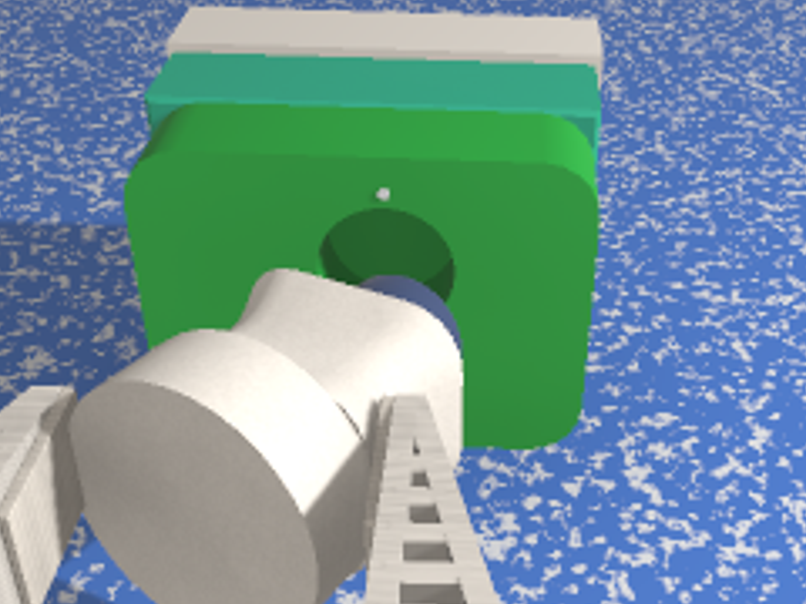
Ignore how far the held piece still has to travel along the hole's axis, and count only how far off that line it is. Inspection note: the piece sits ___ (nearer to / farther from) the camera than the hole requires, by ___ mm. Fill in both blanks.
Nearer to, 2 mm
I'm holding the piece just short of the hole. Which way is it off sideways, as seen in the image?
Right.
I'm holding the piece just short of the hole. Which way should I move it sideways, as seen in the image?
Left.
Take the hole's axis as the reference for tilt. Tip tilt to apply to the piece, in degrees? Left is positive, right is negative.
+26°
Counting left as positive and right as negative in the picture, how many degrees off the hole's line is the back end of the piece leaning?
26°
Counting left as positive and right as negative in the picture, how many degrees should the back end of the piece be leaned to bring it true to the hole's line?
-26°
